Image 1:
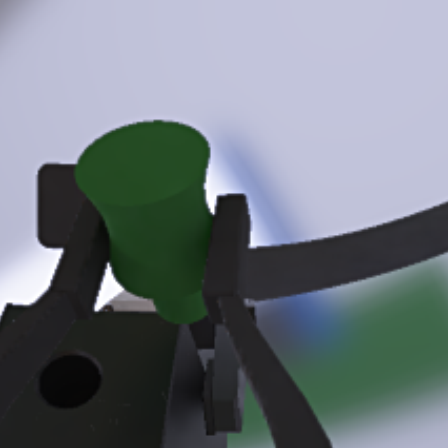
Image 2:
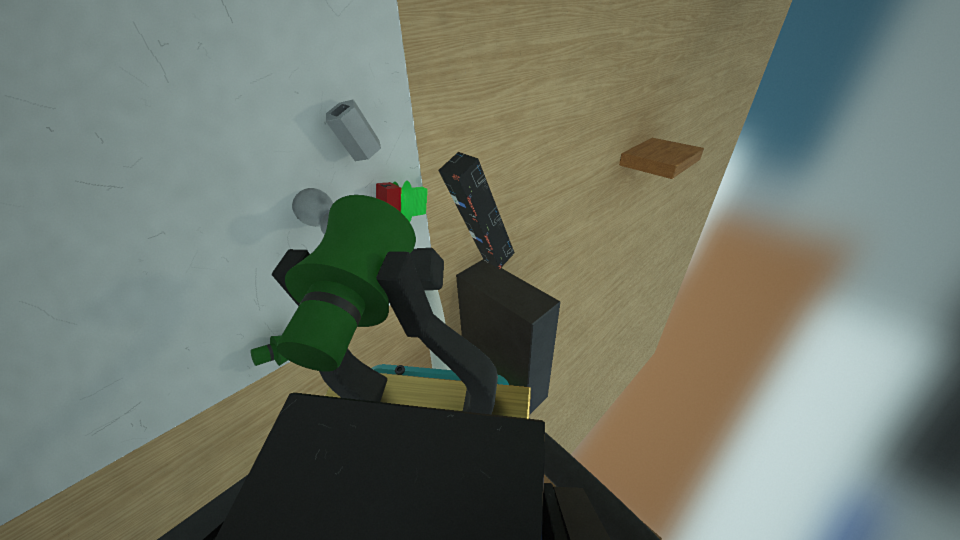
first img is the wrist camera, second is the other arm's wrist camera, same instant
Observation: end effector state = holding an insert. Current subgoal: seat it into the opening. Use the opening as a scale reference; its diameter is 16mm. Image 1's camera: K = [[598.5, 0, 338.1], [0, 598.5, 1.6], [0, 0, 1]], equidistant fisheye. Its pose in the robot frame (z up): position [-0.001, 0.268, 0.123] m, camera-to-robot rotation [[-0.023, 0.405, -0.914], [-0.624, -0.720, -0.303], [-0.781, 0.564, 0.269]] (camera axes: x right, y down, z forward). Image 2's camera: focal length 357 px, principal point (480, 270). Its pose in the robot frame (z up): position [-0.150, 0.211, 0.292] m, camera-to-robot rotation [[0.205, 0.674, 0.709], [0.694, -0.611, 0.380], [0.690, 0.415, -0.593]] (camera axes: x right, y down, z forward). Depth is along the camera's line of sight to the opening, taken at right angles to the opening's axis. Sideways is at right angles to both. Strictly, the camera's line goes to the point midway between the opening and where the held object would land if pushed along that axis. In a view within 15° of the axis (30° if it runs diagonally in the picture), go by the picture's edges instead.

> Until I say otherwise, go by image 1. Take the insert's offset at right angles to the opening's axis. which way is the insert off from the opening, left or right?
right

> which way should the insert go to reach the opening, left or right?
left

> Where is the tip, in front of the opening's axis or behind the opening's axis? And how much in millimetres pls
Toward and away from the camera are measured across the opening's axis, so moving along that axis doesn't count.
0.8 mm behind

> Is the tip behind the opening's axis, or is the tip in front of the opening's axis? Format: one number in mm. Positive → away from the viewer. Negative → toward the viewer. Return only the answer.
0.8
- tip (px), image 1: (185, 301)
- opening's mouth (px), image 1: (67, 378)
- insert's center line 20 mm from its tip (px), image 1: (166, 243)
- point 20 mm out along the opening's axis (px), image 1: (36, 329)
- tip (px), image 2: (307, 357)
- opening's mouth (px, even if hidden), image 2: (435, 440)
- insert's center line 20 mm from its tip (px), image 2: (342, 289)
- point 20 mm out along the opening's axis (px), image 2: (452, 363)
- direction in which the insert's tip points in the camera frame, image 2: [-0.15, 0.75, -0.65]
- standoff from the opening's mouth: 9.2 mm
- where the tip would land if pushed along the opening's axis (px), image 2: (287, 396)
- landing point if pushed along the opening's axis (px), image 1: (193, 324)
